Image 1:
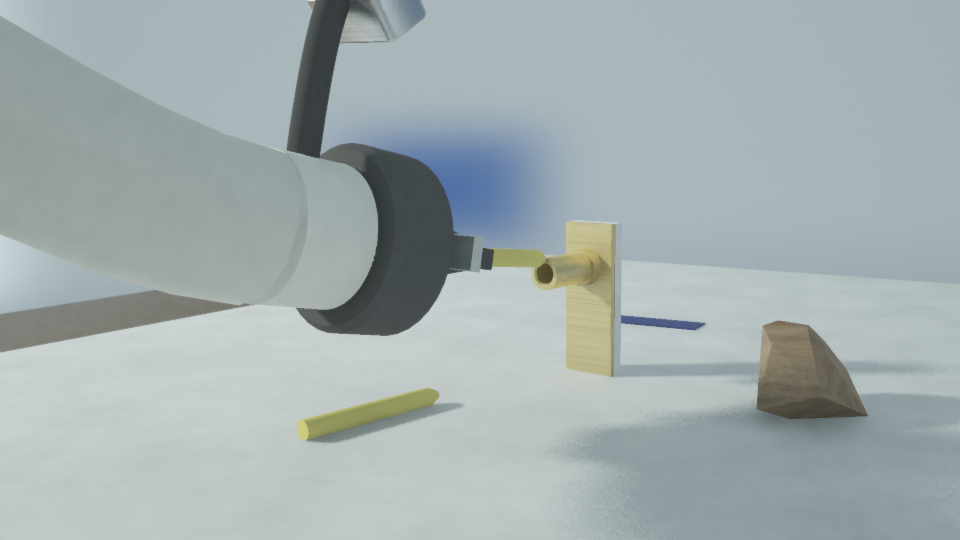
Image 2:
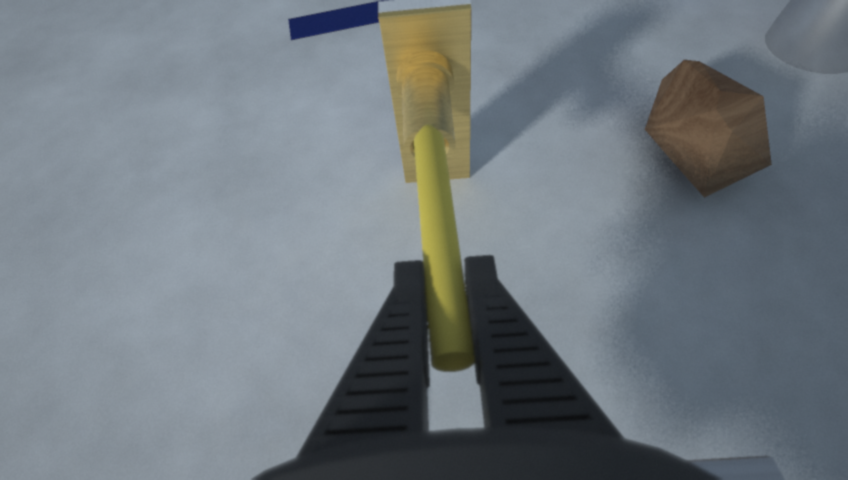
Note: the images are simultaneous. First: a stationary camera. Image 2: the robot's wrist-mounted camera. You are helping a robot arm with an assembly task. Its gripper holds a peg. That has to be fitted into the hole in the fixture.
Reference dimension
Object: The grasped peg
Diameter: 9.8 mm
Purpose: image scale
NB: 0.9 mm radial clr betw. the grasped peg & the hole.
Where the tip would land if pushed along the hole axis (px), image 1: [543, 258]
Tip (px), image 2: [427, 130]
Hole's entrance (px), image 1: [543, 274]
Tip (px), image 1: [543, 258]
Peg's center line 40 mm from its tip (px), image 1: [497, 257]
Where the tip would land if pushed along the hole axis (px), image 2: [427, 129]
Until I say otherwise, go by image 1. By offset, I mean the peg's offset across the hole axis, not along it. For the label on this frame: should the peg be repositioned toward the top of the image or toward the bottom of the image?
Bottom
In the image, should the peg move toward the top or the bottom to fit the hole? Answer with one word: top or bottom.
bottom
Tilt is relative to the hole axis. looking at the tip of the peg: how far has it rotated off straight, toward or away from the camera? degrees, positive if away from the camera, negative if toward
+3.0°
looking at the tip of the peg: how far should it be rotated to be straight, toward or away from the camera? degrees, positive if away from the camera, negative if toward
-3.0°
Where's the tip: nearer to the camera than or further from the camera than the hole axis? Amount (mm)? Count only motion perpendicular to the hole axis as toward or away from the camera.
Nearer, 2 mm
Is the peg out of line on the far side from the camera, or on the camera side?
On the camera side, 2 mm.
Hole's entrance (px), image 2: [429, 147]
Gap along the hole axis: 0 mm
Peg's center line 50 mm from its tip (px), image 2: [440, 245]
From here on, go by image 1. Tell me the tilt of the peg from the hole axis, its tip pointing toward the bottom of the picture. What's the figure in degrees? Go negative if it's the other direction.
6.0
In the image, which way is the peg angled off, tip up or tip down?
Tip down
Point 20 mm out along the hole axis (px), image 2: [432, 192]
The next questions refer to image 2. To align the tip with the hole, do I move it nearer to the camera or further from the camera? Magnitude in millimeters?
Further, 9 mm
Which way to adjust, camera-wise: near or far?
Far.
